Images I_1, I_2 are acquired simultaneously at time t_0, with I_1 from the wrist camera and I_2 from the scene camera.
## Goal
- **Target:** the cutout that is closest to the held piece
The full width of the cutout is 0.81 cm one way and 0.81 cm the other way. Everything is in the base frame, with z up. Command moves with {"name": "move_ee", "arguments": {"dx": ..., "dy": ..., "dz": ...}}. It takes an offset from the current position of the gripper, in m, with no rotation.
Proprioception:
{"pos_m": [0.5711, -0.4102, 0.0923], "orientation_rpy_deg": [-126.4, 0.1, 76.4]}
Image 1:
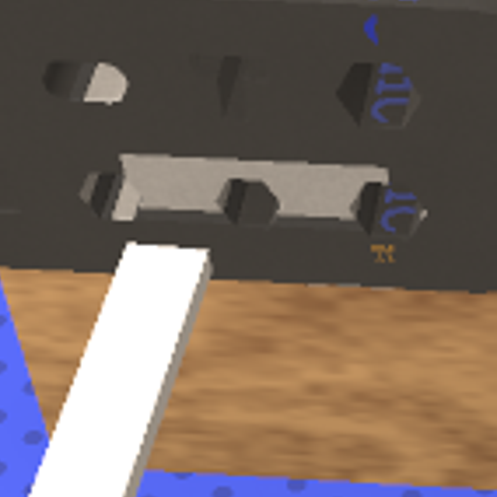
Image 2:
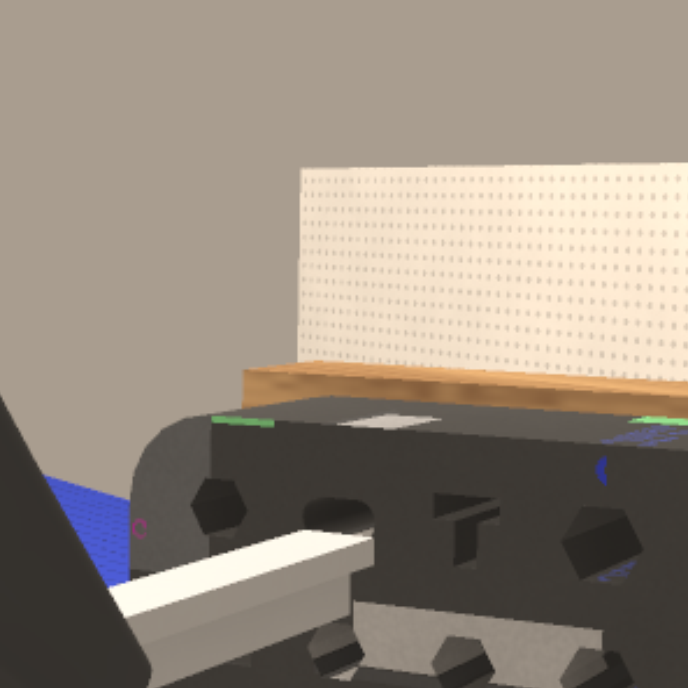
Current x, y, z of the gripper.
[0.5711, -0.4102, 0.0923]
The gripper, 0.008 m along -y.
{"name": "move_ee", "arguments": {"dx": 0.0000, "dy": -0.0080, "dz": 0.0000}}
